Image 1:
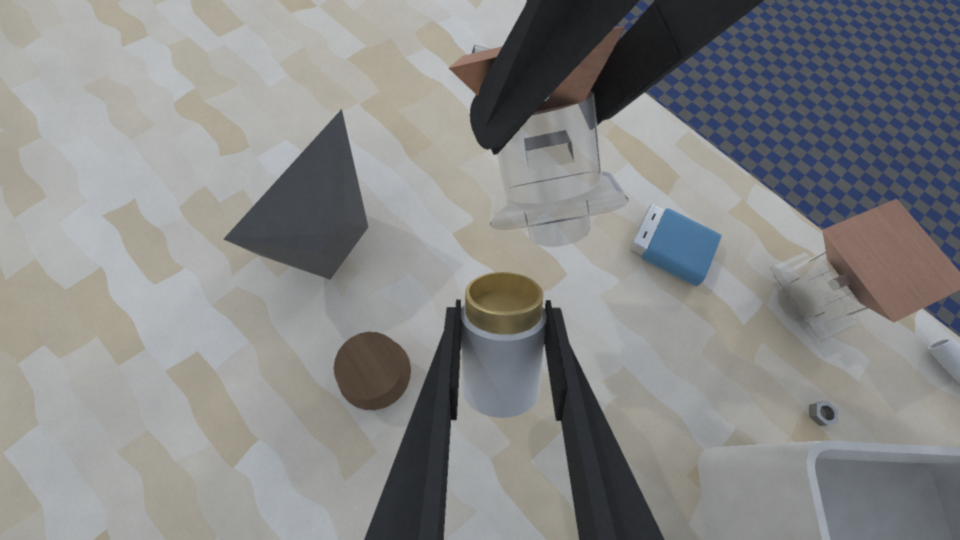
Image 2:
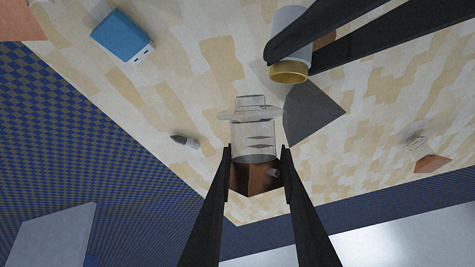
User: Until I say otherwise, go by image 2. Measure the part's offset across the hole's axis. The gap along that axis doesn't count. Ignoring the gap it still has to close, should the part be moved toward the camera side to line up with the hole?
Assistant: Yes
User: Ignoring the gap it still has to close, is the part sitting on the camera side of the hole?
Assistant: No
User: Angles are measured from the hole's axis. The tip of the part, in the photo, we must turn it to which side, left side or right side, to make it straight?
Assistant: right
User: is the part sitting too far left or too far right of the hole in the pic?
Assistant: too far left
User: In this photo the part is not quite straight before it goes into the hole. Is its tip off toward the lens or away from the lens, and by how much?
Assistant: Toward the lens, 9°
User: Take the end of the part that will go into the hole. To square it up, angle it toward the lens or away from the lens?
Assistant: Away from the lens
